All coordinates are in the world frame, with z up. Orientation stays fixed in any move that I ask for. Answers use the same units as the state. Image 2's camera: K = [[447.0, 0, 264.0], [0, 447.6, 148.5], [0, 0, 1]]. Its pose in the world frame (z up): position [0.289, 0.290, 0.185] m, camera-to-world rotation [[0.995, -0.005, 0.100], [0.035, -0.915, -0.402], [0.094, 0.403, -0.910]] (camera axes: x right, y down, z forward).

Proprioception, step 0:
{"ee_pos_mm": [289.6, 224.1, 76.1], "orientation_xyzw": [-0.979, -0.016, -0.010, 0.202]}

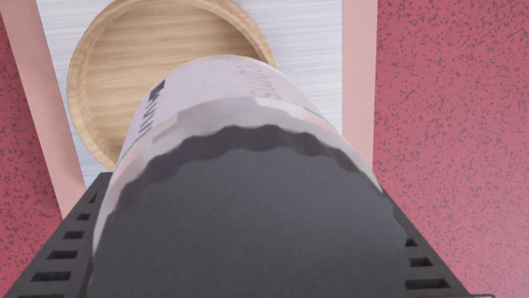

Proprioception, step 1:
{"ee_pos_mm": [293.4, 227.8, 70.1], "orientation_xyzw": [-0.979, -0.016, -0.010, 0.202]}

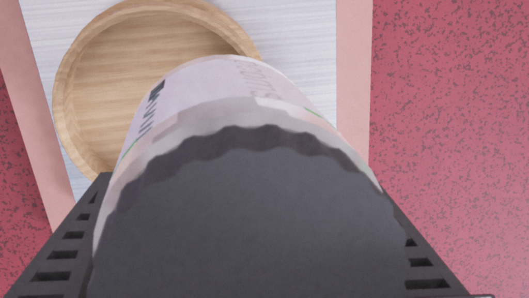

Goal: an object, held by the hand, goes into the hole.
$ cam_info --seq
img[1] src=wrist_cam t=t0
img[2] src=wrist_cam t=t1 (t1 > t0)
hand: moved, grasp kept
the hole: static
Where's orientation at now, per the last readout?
[-0.979, -0.016, -0.010, 0.202]
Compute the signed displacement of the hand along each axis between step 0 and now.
[3.8, 3.7, -6.0]
